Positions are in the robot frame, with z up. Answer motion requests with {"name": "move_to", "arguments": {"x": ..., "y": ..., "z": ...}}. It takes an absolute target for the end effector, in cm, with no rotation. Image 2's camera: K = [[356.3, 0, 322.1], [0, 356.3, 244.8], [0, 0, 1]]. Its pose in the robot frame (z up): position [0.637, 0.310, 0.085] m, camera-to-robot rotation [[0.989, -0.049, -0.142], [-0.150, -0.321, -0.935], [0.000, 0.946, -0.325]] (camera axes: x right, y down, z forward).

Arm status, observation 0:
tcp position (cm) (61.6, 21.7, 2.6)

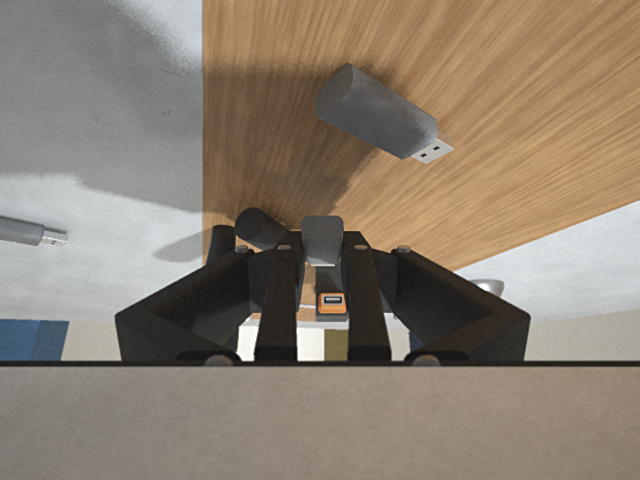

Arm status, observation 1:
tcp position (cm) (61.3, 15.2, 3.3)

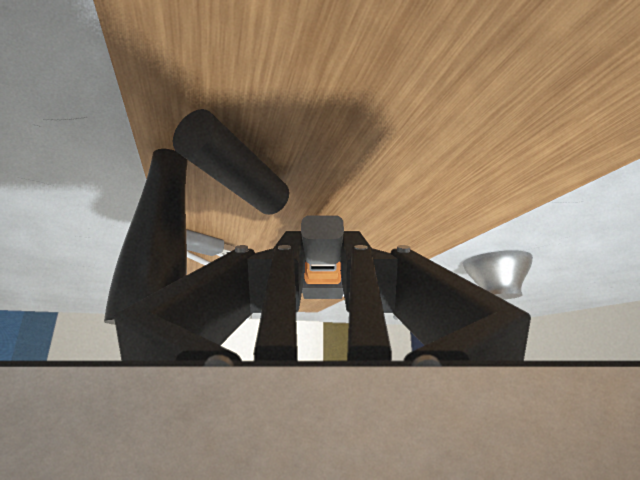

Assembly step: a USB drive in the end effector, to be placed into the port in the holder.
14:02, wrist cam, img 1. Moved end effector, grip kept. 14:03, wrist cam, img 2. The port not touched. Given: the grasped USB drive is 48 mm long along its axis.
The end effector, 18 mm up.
{"name": "move_to", "arguments": {"x": 61.3, "y": 15.2, "z": 5.1}}
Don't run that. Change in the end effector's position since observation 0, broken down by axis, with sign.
(-0.3, -6.5, 0.7)
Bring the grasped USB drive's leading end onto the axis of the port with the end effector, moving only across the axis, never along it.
{"name": "move_to", "arguments": {"x": 61.3, "y": 15.2, "z": 3.3}}
